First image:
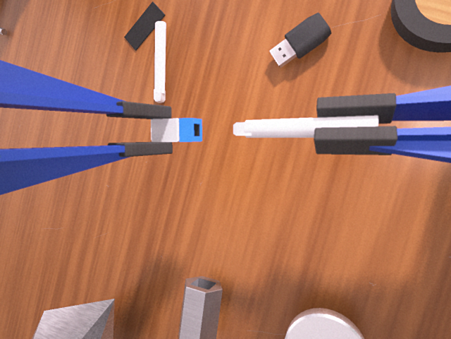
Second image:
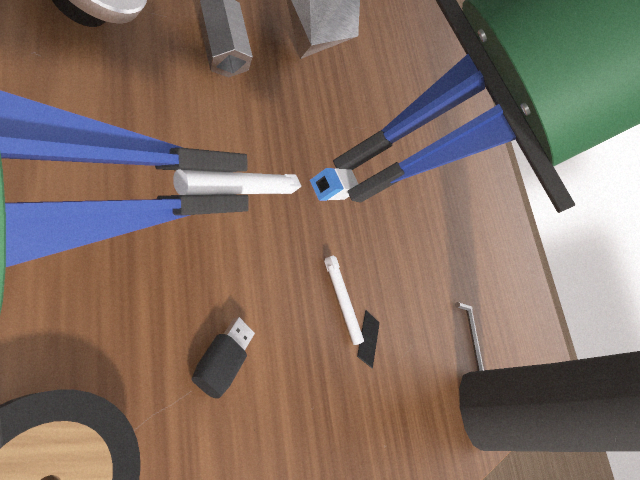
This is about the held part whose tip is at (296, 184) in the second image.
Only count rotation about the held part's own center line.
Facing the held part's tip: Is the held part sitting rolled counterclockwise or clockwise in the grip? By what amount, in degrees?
Clockwise, 29°
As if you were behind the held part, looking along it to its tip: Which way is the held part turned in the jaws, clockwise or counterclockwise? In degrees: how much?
Counterclockwise, 29°
